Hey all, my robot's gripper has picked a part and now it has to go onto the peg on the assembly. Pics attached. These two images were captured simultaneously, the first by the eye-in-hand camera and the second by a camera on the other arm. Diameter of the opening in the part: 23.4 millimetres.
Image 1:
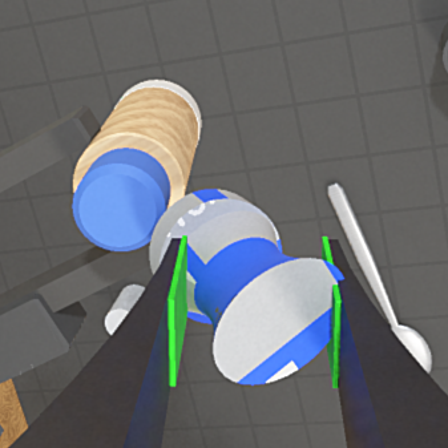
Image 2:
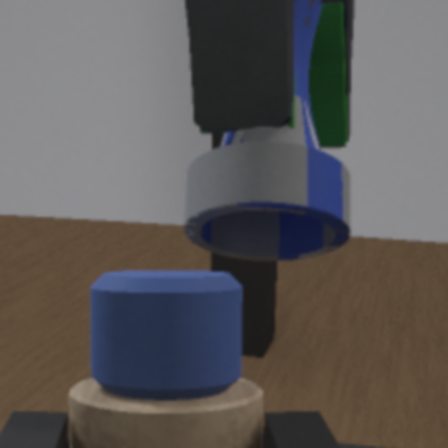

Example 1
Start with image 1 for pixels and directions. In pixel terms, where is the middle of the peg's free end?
(117,210)
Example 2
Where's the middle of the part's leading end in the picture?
(208,248)
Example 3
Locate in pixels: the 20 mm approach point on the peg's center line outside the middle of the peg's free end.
(102,243)
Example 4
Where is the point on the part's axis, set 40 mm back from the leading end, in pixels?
(266,305)
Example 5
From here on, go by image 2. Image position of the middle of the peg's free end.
(166,273)
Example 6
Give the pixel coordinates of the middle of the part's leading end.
(267,235)
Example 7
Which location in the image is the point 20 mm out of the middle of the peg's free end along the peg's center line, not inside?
(166,141)
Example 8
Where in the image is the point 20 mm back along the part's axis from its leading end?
(269,132)
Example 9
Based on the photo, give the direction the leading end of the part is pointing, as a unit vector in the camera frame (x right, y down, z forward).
[-0.07, 0.95, -0.31]
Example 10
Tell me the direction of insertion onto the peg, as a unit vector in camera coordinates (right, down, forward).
[0.00, 1.00, 0.04]
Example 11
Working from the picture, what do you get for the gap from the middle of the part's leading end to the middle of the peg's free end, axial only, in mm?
6 mm
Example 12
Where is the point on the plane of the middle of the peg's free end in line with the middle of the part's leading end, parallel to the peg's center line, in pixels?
(266,268)
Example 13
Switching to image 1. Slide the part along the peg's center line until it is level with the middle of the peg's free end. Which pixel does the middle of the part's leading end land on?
(210,239)
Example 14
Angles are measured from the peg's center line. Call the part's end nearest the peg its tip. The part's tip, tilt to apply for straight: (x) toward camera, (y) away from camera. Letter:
x
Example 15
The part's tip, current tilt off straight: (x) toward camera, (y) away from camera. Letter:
y
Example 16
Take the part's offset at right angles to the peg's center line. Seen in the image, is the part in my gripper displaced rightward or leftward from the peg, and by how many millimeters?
Rightward, 24 mm
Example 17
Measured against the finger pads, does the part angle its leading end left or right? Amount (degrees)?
left, 19 degrees
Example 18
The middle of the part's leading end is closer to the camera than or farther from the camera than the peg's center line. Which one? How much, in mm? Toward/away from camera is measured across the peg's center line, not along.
farther, 1 mm
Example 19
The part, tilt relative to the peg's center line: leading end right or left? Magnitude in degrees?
left, 17 degrees
